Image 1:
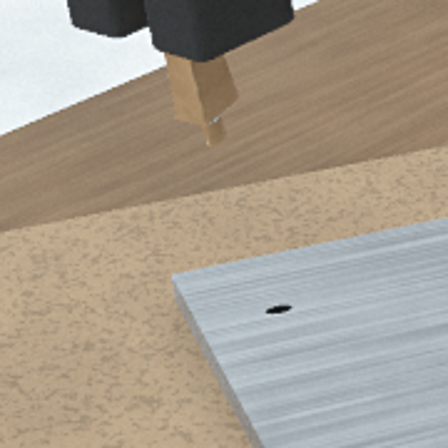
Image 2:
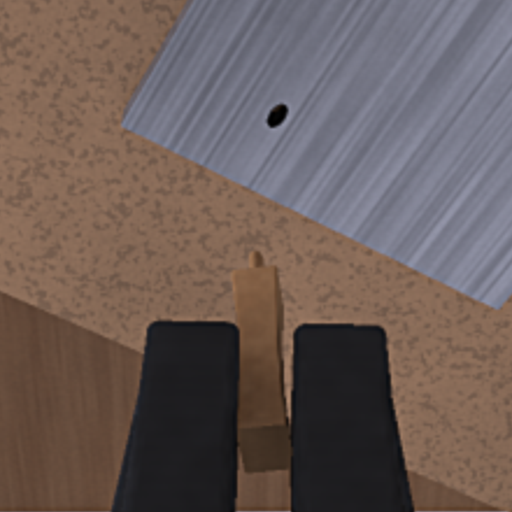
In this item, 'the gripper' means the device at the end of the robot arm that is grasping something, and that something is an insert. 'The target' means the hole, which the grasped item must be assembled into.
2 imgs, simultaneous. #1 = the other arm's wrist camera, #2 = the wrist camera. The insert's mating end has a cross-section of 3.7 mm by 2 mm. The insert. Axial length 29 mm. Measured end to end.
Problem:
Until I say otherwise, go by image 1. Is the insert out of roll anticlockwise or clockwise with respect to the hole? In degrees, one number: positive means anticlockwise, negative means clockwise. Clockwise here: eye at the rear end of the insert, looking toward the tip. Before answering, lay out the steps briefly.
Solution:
Across its tip, its midline runs from [209, 146] to [224, 133]
Matched to the hole, that would run from [204, 143] to [228, 135]
So it's rolled about 37° anticlockwise
So: 37
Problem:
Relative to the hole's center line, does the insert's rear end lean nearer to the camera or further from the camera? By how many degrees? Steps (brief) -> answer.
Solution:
Tip at [216, 139]
10 mm back along its center line: [200, 78]
If it were straight, that would be at [207, 72]
The difference has a component of 3.9 px nearer to the camera
At about 2.65 px/mm, that's 3.9 / 2.65 = 1.5 mm
Its rear end leans asin(1.5 / 10) = 9° that way, so its tip points further from the camera
So: Nearer, 9°
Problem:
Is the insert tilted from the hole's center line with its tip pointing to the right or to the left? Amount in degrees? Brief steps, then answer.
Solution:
Tip at [216, 139]
10 mm back along its center line: [200, 78]
If it were straight, that would be at [207, 72]
The difference has a component of 8.2 px to the left
At about 7.27 px/mm, that's 8.2 / 7.27 = 1.1 mm
Its rear end leans asin(1.1 / 10) = 6° that way, so its tip points to the right
So: Right, 6°
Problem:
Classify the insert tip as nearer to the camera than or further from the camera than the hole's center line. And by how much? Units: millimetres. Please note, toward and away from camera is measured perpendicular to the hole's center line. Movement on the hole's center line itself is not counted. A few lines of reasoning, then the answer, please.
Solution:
Image 1: tip at [216, 139], hole at [278, 309]
Image 2: tip at [256, 260], hole at [277, 115]
Let g be the gap along the axis, d the offset away from image 1's camera, and s the offset to the right in image 1
s ≈ -5.8 mm
In image 1 it looks 24.8 mm out along the axis: 0.88 g + 0.47 d + 0.01 s = 24.8
In image 2 it looks 18.0 mm out along the axis: 0.47 g - 0.61 d - 0.64 s = 18.0
Solving: g = 28.9 mm, d = -1.2 mm
So: Nearer, 1.2 mm
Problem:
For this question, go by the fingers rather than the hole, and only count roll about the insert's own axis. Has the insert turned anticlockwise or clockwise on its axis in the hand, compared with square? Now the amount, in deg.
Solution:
Anticlockwise, 8°
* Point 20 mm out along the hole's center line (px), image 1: [264, 188]
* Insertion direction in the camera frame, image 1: [0.03, 0.81, 0.58]
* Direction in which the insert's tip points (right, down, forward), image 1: [0.12, 0.70, 0.71]
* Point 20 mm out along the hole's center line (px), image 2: [279, 189]
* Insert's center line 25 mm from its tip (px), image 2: [264, 417]
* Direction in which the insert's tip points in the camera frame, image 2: [-0.04, -0.69, 0.72]
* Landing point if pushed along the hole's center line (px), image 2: [256, 147]
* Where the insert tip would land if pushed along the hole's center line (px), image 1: [241, 317]
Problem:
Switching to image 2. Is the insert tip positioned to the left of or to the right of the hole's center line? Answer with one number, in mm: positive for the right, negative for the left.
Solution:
-3.1
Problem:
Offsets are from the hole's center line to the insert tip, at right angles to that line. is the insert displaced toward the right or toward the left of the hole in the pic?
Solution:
toward the left
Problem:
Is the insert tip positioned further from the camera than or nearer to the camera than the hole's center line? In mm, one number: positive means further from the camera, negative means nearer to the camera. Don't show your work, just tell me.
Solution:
5.1
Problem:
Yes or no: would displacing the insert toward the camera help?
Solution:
Yes
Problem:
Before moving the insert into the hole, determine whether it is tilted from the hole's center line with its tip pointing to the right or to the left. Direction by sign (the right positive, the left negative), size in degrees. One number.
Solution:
-2
